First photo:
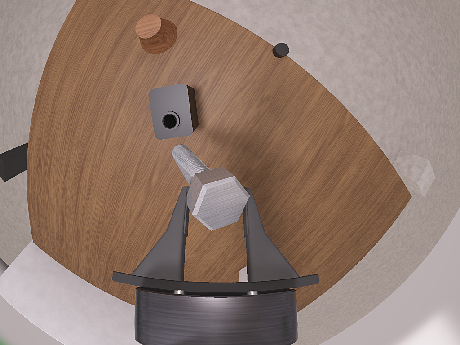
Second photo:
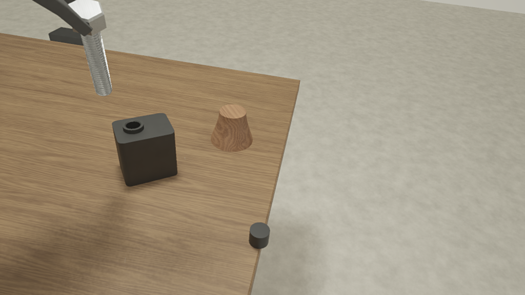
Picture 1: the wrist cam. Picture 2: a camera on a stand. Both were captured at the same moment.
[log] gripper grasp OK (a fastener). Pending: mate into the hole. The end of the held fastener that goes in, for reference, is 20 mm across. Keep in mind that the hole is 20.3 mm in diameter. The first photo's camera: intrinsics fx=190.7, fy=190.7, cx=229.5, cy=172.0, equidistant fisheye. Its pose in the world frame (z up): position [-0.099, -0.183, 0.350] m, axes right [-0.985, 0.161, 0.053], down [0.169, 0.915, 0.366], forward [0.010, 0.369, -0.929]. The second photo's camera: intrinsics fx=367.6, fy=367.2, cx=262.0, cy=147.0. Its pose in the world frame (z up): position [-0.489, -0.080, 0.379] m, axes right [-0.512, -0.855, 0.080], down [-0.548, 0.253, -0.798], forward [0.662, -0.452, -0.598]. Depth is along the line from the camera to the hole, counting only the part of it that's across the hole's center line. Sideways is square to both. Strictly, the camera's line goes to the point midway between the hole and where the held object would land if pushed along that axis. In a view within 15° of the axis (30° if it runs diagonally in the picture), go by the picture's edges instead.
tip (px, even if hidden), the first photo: (180, 152)
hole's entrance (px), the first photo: (169, 121)
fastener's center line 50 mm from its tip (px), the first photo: (191, 166)
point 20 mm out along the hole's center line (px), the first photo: (165, 122)
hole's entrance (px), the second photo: (132, 124)
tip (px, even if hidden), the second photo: (103, 90)
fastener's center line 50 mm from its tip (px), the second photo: (97, 61)
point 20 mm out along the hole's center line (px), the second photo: (131, 112)
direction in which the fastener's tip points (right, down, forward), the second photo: [-0.21, 0.52, 0.83]
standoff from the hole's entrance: 75 mm
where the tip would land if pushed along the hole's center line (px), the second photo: (113, 139)
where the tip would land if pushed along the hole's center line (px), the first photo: (190, 139)

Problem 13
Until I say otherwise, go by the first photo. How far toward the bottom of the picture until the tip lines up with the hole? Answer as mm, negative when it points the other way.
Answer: -28

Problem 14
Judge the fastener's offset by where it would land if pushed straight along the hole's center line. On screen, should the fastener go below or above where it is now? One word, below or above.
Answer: above

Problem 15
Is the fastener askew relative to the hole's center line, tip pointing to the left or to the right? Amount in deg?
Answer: left, 22°

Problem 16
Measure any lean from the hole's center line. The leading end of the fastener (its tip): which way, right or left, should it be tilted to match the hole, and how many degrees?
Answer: Right, 22°
